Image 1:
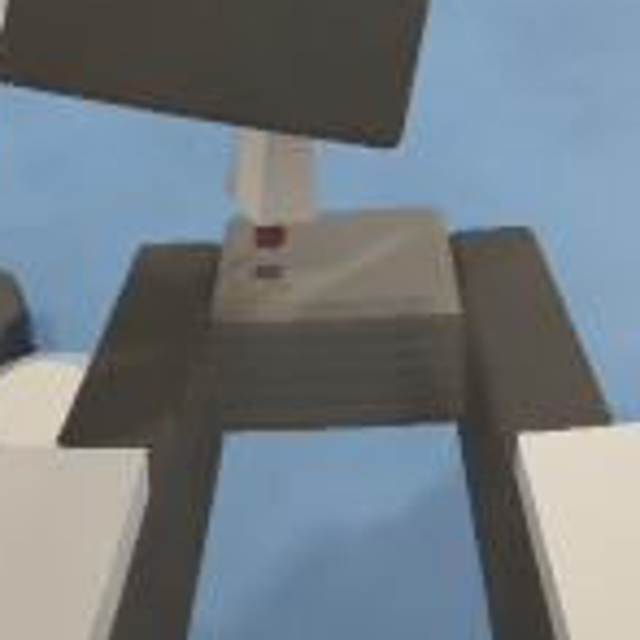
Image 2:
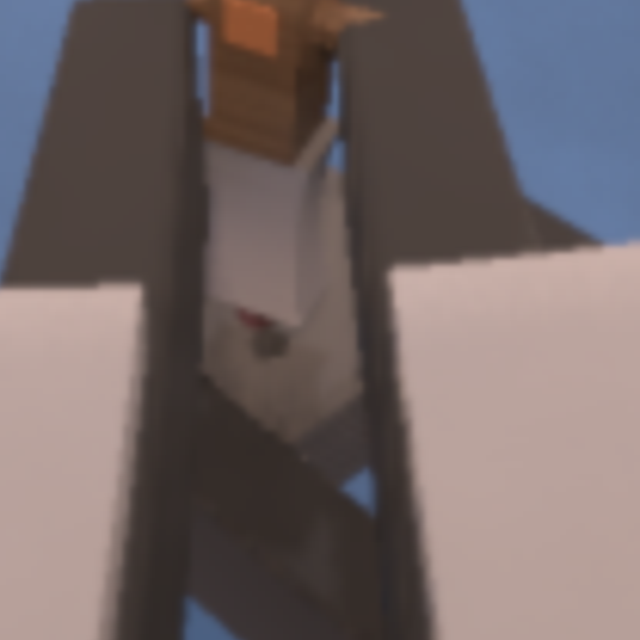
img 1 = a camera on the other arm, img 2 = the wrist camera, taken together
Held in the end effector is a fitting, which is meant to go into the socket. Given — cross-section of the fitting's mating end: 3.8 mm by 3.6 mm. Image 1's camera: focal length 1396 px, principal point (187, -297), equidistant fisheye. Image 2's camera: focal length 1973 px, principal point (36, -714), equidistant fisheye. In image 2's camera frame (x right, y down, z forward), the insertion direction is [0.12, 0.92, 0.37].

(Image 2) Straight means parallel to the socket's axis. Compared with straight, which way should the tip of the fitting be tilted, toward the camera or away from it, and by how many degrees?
Away from the camera, 4°
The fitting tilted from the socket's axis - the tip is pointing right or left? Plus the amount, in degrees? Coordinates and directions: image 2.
Left, 5°
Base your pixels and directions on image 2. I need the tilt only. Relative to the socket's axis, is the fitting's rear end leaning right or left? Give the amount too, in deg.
Right, 5°
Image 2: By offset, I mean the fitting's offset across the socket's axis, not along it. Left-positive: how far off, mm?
1 mm
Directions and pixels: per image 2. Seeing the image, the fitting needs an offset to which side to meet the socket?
The right
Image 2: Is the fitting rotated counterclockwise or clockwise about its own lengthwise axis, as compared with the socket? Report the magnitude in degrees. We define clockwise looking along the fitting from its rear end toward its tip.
Unclear from this view: somewhere between 13° counterclockwise and 56° counterclockwise. A closer look or another angle would help.
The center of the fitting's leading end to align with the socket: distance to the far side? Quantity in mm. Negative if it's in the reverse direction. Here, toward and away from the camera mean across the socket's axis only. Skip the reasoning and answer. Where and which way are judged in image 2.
-1
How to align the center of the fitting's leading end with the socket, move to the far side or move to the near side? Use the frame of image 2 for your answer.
Near side
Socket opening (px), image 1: (269, 272)
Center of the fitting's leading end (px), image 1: (267, 243)
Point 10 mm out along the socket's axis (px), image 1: (264, 193)
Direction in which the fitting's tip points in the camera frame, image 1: [-0.04, 1.00, 0.04]
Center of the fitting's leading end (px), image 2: (257, 317)
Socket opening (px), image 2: (269, 343)
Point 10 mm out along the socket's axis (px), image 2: (265, 281)
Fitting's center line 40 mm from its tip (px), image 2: (273, 4)
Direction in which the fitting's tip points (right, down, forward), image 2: [0.03, 0.95, 0.31]
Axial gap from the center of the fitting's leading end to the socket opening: 3 mm
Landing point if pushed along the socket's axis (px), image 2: (259, 335)
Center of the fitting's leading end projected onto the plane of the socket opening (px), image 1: (269, 266)
